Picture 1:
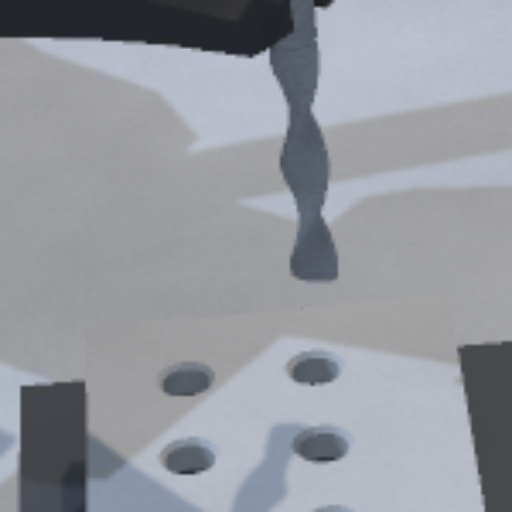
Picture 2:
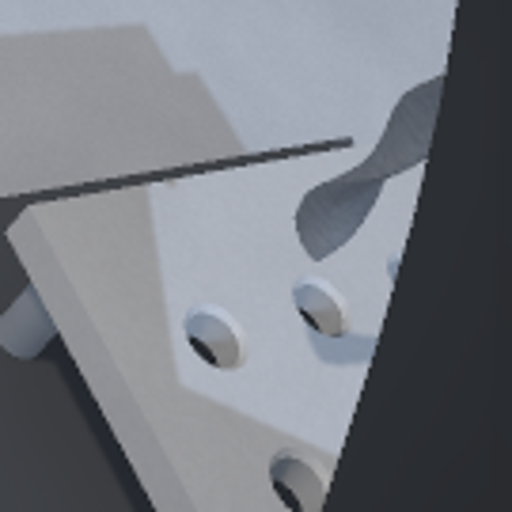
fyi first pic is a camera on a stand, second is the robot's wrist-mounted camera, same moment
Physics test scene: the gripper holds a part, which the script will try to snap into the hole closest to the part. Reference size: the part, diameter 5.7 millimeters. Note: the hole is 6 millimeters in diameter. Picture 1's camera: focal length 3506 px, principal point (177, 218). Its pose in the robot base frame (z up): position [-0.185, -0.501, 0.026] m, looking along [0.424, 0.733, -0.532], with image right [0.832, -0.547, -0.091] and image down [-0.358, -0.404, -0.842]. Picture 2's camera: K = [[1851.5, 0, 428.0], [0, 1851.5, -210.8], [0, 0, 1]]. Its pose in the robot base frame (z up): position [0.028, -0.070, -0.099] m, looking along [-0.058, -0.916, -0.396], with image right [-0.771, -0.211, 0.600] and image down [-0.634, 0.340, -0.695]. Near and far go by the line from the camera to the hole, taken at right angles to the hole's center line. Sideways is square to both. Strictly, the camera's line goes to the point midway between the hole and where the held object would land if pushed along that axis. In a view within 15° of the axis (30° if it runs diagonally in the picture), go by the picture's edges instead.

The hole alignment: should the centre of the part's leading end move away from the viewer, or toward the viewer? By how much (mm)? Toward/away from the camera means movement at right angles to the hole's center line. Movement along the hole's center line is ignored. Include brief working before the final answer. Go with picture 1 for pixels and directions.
Picture 1: leading end at (315, 275), hole at (315, 367)
Picture 2: leading end at (308, 236), hole at (217, 336)
Let g be the gap along the axis, d the offset away from picture 1's camera, and s the offset to the right in picture 1
s ≈ 0.9 mm
In picture 1 it looks 10.8 mm out along the axis: 0.82 g + 0.57 d = 10.8
In picture 2 it looks 11.9 mm out along the axis: 0.77 g - 0.59 d + 0.23 s = 11.9
Solving: g = 14.1 mm, d = -1.4 mm
So: 1.4 mm away

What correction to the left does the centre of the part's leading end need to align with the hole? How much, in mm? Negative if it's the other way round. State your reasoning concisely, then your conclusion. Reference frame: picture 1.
Leading end at (315, 275), hole at (315, 367)
Gap along the axis ≈ 14.1 mm
Pushed straight in, it lands at (323, 373)
Its miss has a component of 7.7 px to the right
Scale that way ≈ 8.31 px/mm
Offset = 7.7 / 8.31 = 0.9 mm
So: 0.9

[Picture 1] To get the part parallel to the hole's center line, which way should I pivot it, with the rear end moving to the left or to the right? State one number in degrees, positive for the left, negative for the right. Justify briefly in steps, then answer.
Leading end at (315, 275)
30 mm back along its center line: (294, 57)
If it were straight, that would be at (296, 55)
The difference has a component of 2.7 px to the left
At about 8.82 px/mm, that's 2.7 / 8.82 = 0.3 mm
Its rear end leans asin(0.3 / 30) = 1° that way, so its leading end points to the right
So: -1

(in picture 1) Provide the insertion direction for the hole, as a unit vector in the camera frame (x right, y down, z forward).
[0.09, 0.84, 0.53]

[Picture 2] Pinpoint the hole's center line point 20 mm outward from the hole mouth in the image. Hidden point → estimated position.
(340, 207)

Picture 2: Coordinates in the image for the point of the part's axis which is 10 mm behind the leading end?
(373, 169)

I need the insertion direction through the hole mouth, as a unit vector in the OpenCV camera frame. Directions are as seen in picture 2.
[-0.60, 0.69, 0.40]

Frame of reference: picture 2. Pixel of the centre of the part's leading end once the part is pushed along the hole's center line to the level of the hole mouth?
(222, 325)
